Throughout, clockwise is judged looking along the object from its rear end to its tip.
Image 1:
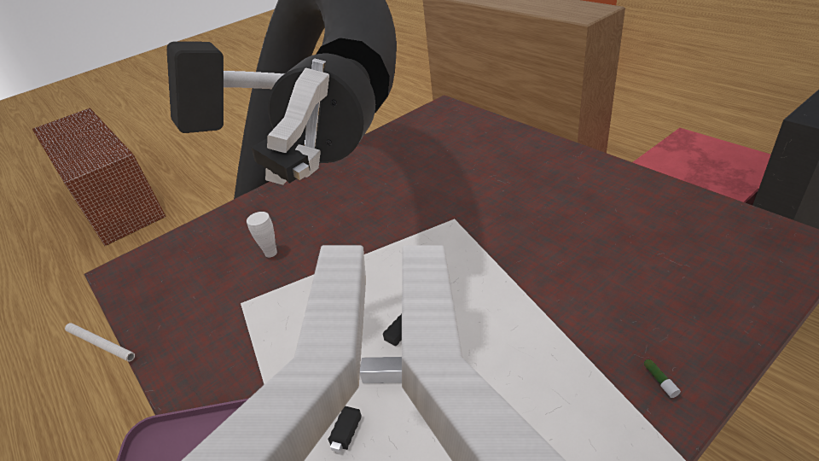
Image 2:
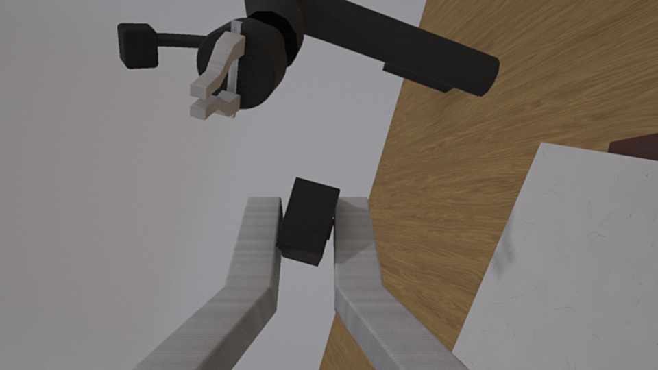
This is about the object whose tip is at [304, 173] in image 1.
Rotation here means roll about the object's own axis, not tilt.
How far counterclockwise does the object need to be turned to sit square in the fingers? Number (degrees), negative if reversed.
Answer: 15
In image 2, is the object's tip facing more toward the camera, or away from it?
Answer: Away
